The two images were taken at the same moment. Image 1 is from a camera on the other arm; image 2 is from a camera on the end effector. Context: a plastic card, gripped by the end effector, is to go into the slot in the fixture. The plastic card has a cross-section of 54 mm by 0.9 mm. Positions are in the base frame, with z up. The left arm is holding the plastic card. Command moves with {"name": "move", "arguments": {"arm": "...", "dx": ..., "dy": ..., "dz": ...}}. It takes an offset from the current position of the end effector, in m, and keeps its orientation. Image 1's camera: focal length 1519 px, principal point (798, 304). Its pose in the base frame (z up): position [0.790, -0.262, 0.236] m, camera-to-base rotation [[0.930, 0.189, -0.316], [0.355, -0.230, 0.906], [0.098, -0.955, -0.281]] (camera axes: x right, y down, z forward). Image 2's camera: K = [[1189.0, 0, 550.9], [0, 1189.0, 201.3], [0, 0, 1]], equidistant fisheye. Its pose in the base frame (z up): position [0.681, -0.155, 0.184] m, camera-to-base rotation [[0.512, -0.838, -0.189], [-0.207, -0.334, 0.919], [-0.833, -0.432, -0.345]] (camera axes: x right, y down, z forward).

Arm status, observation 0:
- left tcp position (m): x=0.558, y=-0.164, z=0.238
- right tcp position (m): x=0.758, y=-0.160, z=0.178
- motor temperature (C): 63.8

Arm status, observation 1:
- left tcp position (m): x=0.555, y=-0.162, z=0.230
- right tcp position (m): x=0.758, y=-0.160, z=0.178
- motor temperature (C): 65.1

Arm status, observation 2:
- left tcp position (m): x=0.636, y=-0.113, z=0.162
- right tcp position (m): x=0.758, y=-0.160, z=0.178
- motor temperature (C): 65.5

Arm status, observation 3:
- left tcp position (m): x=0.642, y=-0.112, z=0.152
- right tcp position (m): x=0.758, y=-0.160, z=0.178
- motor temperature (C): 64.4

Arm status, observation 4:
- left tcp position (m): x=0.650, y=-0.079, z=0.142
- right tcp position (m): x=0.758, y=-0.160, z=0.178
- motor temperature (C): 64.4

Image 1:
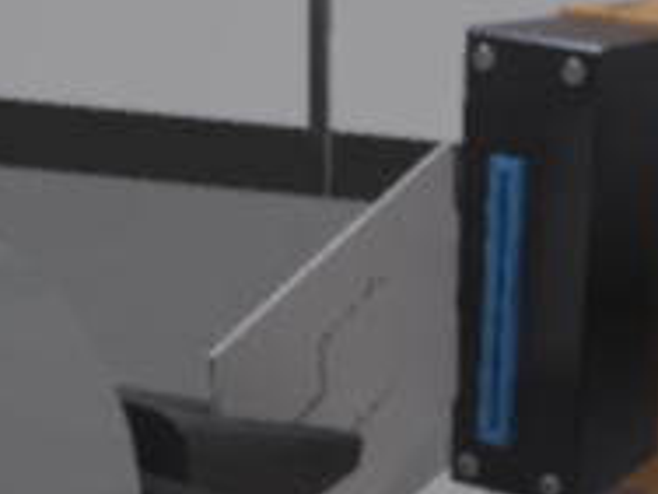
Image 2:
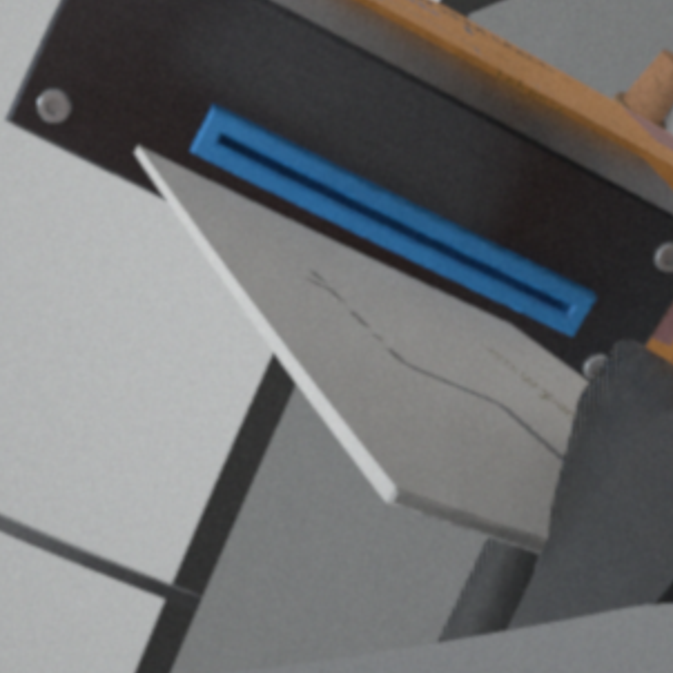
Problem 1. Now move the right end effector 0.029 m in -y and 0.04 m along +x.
{"name": "move", "arguments": {"arm": "right", "dx": 0.040, "dy": -0.029, "dz": 0.000}}
